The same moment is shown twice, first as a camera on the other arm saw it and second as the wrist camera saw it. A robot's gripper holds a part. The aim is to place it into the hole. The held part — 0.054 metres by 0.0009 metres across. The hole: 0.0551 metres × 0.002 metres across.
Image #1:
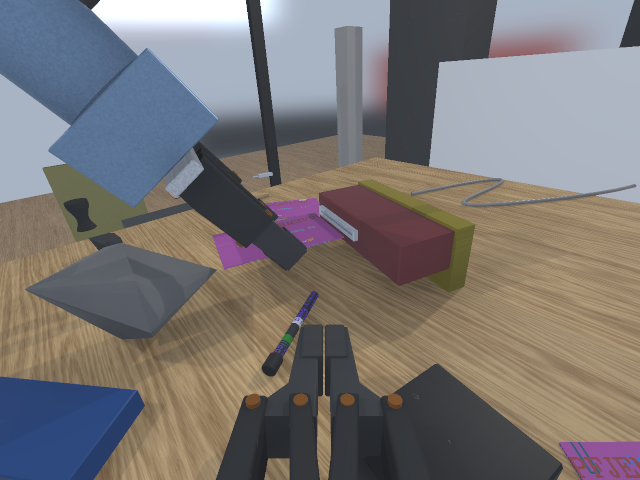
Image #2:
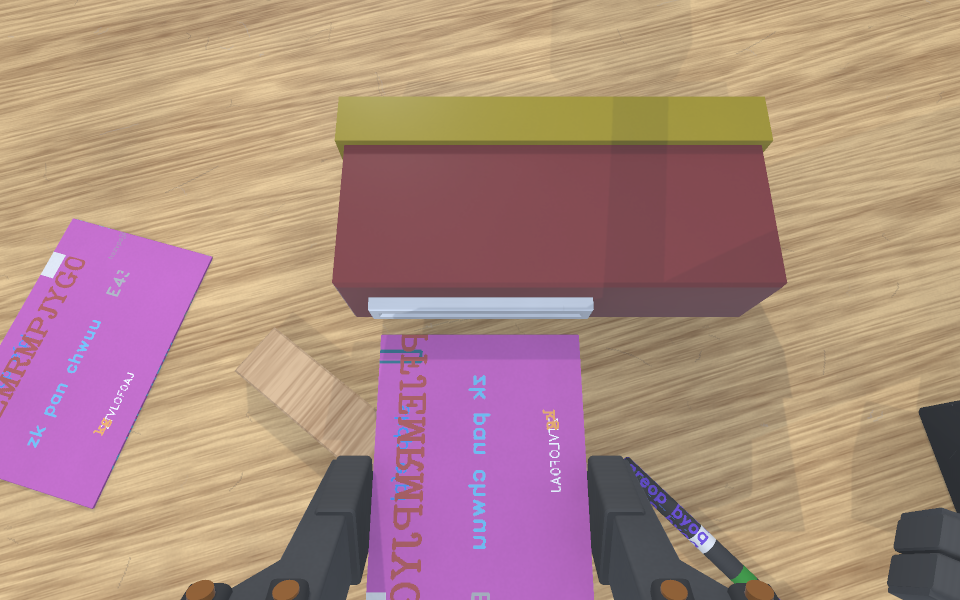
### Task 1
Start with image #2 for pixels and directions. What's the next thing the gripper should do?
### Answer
It's lined up and straight, so guide it straight in.
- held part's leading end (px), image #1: (328, 224)
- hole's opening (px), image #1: (334, 222)
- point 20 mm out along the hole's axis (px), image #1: (311, 227)
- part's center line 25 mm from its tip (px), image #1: (298, 231)
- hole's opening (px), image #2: (480, 315)
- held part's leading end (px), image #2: (479, 334)
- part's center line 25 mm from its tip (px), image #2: (479, 427)
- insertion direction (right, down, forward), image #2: [0.00, -0.95, 0.32]
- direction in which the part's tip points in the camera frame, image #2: [0.00, -0.95, 0.32]
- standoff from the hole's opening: 5.5 mm
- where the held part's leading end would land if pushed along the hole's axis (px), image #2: (479, 315)
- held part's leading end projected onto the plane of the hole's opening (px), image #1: (334, 222)

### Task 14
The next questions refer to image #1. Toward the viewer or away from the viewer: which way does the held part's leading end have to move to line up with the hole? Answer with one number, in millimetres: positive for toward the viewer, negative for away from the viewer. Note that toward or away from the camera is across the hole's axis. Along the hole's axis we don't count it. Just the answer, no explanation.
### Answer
+0.4
